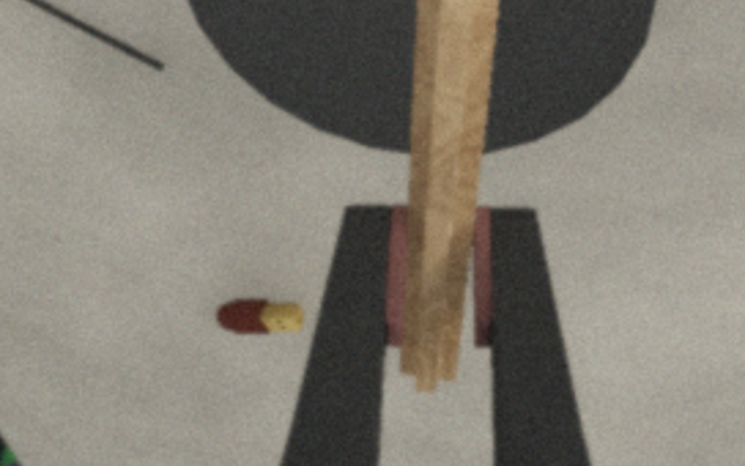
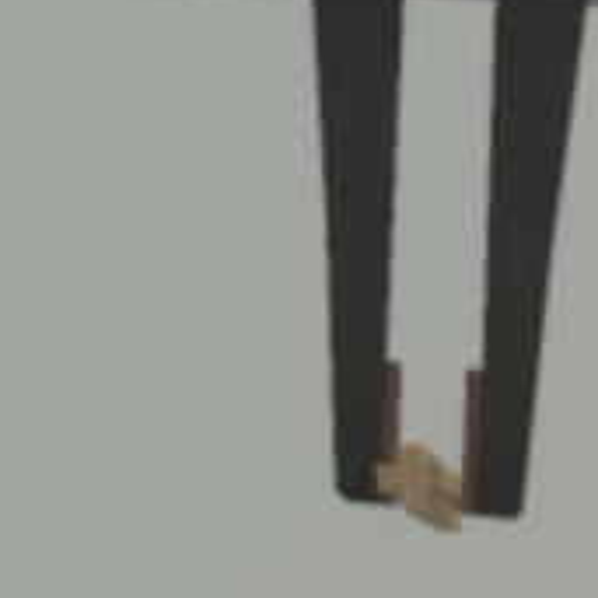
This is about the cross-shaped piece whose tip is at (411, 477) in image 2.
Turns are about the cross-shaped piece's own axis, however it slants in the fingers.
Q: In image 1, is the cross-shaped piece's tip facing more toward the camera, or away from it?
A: Away
